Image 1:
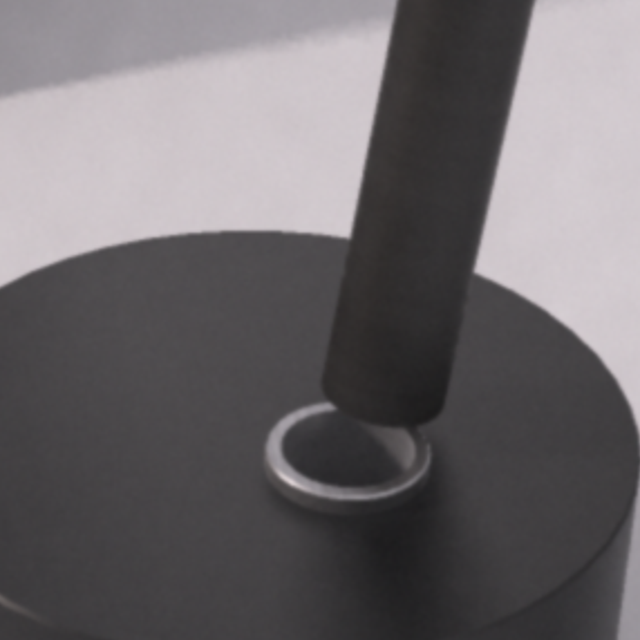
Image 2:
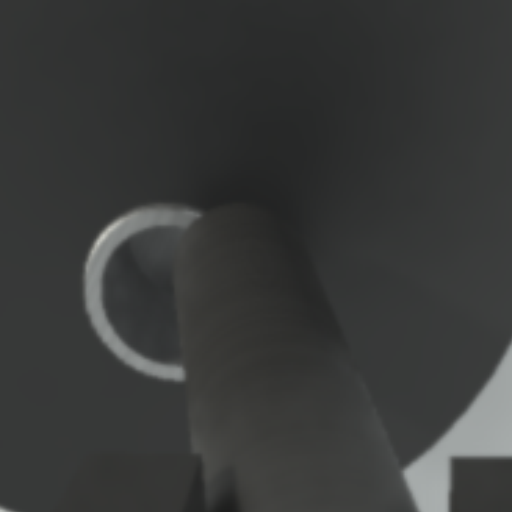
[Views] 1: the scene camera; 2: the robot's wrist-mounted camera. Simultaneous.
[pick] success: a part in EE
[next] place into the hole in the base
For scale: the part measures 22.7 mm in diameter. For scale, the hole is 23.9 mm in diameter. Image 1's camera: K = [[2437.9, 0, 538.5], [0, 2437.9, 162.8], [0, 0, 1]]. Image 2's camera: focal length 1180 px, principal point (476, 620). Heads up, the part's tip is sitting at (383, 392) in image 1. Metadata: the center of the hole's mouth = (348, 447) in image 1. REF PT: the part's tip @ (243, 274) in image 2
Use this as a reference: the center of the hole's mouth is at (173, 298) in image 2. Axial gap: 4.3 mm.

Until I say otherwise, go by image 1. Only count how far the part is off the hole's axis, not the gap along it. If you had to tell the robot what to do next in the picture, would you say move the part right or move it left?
I'd say move it left.
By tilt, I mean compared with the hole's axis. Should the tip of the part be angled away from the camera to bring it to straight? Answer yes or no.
yes
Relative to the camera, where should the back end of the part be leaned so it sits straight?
Toward the camera
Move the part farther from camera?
No
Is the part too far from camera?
Yes
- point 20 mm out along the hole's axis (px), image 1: (354, 353)
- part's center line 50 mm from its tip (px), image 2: (274, 392)
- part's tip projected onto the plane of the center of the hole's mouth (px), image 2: (243, 267)
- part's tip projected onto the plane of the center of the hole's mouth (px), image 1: (381, 412)
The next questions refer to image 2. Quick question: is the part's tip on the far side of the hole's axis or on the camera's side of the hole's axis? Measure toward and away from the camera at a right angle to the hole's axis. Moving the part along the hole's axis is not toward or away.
camera's side
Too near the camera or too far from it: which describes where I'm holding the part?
Too near the camera.
